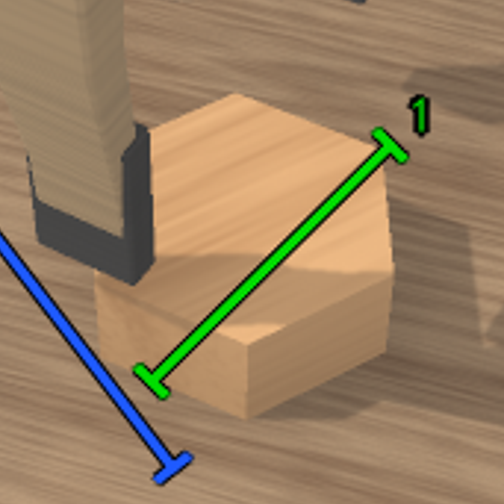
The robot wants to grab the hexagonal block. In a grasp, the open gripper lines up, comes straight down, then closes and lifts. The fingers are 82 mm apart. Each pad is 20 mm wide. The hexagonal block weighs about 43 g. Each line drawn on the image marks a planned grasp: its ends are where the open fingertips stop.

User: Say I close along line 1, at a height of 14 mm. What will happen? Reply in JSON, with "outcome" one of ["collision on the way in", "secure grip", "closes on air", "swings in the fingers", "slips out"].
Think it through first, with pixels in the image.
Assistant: Open fingertips: [151, 381] and [390, 145]
Way in: clear.
The fingers overlap it by 10 mm from their tips.
Width at the pads: 62 mm
Once gripped, the pads press on it about 5° from head-on.
Weight: about 43 g
Center of mass: [240, 253], 8 mm horizontally from the middle of where it's gripped
The pads can hold that.
Answer: {"outcome": "secure grip"}
